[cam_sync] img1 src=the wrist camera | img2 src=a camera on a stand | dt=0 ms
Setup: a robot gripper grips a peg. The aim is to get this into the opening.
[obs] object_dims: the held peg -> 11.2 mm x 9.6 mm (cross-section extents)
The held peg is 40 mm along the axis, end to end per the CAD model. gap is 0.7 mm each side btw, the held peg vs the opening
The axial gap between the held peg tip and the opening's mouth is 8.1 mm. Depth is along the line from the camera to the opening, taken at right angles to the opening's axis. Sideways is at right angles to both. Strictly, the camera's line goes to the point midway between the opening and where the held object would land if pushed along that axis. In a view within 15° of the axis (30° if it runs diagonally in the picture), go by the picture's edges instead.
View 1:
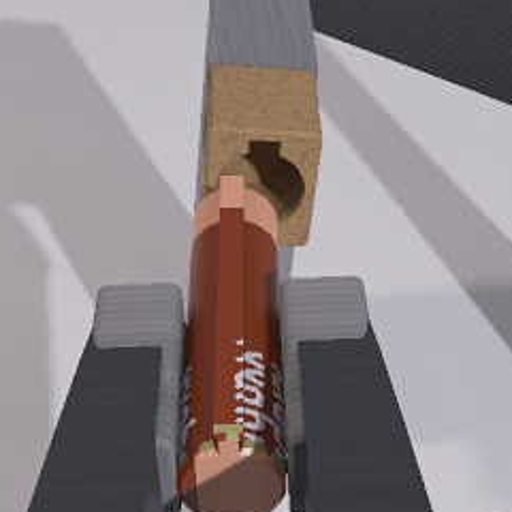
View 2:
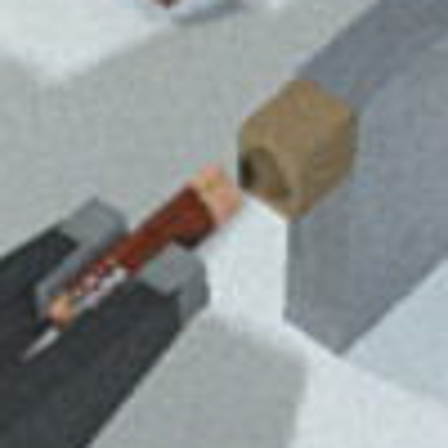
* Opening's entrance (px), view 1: (260, 190)
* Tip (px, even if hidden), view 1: (235, 219)
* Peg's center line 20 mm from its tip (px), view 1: (233, 335)
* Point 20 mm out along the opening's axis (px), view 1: (264, 294)
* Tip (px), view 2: (222, 189)
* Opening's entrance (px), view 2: (266, 176)
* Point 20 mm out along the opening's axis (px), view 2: (190, 243)
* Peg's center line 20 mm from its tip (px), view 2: (144, 257)
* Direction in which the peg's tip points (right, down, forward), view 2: [0.65, -0.60, 0.46]
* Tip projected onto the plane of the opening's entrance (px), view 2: (252, 162)
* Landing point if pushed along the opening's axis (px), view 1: (234, 181)

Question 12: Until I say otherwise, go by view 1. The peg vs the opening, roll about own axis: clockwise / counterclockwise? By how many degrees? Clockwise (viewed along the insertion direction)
7° counterclockwise

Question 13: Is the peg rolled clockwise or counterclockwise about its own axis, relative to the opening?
Counterclockwise

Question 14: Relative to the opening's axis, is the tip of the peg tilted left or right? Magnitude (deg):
1° right

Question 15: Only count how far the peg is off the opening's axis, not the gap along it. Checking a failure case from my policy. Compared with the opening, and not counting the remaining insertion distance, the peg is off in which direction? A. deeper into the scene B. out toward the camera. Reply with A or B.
B

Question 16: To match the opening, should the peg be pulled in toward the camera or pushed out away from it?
Pushed out

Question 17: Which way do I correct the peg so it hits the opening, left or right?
right

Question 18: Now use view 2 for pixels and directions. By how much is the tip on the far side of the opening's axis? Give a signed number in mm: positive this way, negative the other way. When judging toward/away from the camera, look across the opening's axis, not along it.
0.5
